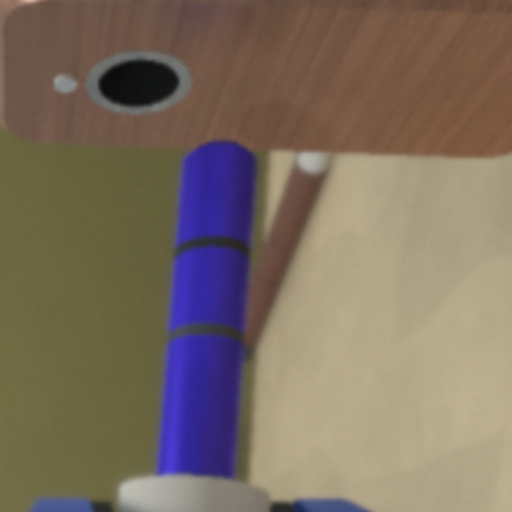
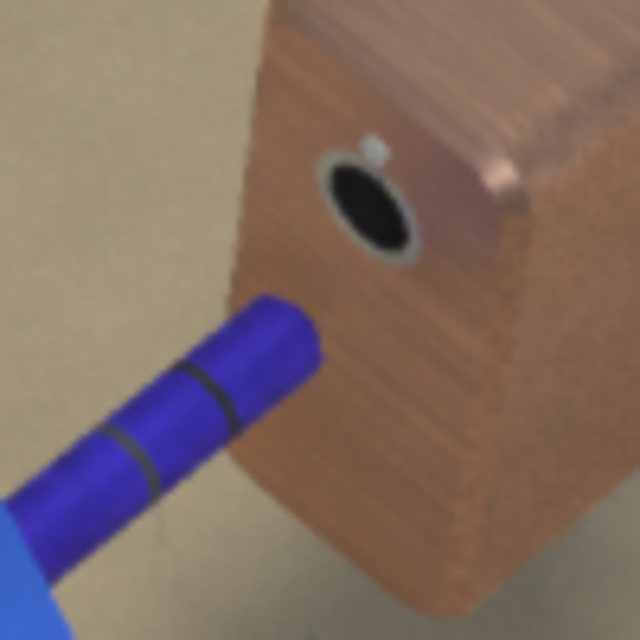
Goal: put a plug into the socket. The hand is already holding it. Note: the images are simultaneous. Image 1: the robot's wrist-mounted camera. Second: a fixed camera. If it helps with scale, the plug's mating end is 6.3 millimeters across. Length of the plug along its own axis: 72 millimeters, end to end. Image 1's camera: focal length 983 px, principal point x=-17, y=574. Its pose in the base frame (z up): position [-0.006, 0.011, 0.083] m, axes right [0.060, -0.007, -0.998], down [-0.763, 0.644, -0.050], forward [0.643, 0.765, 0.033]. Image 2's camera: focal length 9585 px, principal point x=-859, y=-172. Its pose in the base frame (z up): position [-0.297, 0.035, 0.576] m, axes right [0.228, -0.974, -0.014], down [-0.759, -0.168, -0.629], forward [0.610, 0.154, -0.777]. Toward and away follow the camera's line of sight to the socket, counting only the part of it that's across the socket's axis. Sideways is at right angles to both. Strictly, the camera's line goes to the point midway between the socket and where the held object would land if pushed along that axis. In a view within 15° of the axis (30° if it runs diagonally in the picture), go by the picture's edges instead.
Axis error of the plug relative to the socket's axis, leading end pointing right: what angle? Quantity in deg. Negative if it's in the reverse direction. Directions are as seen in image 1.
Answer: 3
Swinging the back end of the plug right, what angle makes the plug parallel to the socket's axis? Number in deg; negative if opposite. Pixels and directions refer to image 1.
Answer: 3
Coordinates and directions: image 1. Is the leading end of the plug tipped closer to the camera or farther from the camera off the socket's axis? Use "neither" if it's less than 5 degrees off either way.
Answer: neither
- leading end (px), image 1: x=220, y=154
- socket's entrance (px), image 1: x=138, y=83
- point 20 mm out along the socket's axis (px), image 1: x=129, y=304
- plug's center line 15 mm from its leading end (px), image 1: x=207, y=320
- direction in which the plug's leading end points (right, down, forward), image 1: [0.10, -0.99, 0.12]
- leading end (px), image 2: x=295, y=328
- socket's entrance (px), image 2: x=369, y=207
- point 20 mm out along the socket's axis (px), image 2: x=156, y=378
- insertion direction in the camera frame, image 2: [0.74, -0.53, 0.42]
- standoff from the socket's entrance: 6.3 mm
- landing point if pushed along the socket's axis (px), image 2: x=360, y=275
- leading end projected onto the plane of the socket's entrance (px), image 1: x=222, y=85
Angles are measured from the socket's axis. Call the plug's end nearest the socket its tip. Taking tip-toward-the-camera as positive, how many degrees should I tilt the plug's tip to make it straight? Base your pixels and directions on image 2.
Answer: 3 degrees
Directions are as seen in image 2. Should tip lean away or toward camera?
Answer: toward
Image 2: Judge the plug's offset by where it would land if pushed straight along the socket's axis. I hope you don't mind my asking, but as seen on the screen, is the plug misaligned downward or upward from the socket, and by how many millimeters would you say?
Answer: Downward, 3.1 mm
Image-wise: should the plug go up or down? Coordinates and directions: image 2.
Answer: Up
